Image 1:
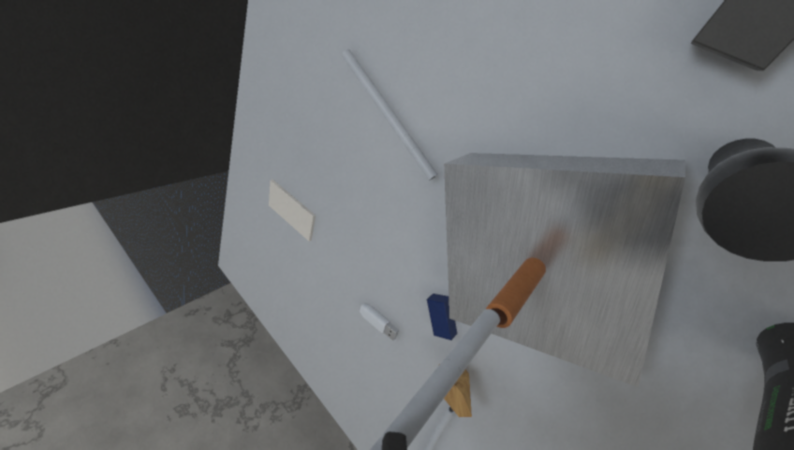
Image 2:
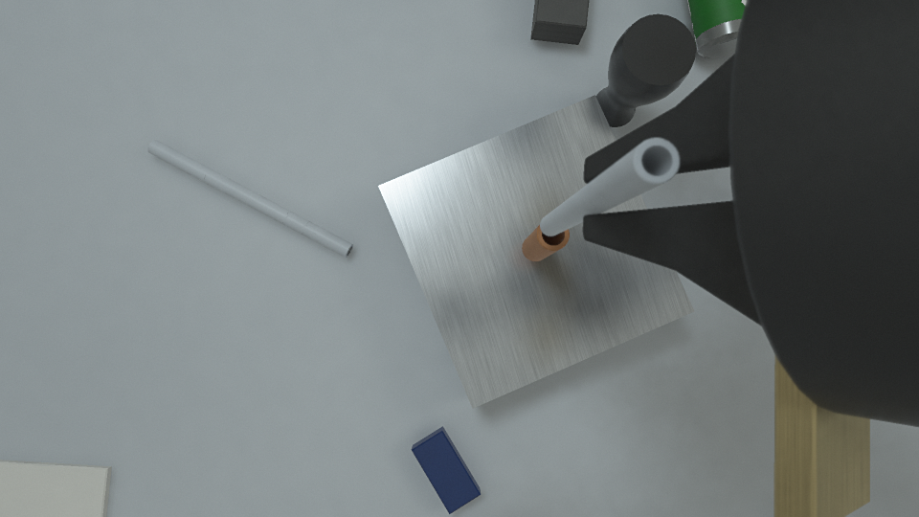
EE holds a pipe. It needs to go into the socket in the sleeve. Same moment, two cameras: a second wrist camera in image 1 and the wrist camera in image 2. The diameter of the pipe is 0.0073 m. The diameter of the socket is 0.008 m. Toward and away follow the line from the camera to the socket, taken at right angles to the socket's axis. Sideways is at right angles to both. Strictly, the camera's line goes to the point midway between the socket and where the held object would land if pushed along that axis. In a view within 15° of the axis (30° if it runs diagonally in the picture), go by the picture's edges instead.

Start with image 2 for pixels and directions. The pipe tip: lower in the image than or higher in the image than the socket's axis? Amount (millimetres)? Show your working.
Tip at (550, 225), socket at (553, 234)
Gap along the axis ≈ 5.3 mm
Pushed straight in, it lands at (548, 227)
Its miss has a component of 6.6 px toward the top of the picture
Scale that way ≈ 2.87 px/mm
Offset = 6.6 / 2.87 = 2.3 mm
Answer: Higher, 2.3 mm

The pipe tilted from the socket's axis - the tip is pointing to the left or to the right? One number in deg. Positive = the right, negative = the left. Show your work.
Tip at (550, 225)
50 mm back along its center line: (581, 206)
If it were straight, that would be at (582, 197)
The difference has a component of 1.0 px to the left
At about 3.96 px/mm, that's 1.0 / 3.96 = 0.3 mm
Its rear end leans asin(0.3 / 50) = 0° that way
Answer: 0

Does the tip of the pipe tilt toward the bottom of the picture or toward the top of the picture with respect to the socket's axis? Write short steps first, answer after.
Tip at (550, 225)
50 mm back along its center line: (581, 206)
If it were straight, that would be at (582, 197)
The difference has a component of 9.2 px toward the bottom of the picture
At about 3.92 px/mm, that's 9.2 / 3.92 = 2.3 mm
Its rear end leans asin(2.3 / 50) = 3° that way, so its tip points toward the top of the picture
Answer: Up

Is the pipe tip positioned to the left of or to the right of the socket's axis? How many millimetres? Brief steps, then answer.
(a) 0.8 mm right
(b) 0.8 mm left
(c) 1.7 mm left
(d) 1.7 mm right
Tip at (550, 225), socket at (553, 234)
Gap along the axis ≈ 5.3 mm
Pushed straight in, it lands at (548, 227)
Its miss has a component of 5.0 px to the left
Scale that way ≈ 2.89 px/mm
Offset = 5.0 / 2.89 = 1.7 mm
Answer: c
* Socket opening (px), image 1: (497, 316)
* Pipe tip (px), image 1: (491, 317)
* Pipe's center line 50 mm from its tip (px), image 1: (418, 411)
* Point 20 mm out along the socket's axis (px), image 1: (476, 345)
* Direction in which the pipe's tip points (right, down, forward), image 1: [0.62, -0.37, 0.69]
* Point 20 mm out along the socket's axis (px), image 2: (563, 226)
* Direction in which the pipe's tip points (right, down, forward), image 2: [0.00, 0.04, 1.00]
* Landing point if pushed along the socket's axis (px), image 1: (496, 310)

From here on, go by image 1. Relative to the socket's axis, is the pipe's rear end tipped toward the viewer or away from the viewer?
Away

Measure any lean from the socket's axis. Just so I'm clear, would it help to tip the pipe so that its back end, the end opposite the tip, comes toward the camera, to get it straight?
Yes

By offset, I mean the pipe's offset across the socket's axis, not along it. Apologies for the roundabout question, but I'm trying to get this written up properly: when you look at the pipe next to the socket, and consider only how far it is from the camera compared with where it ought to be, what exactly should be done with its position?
Move it farther from the camera

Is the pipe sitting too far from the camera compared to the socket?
No
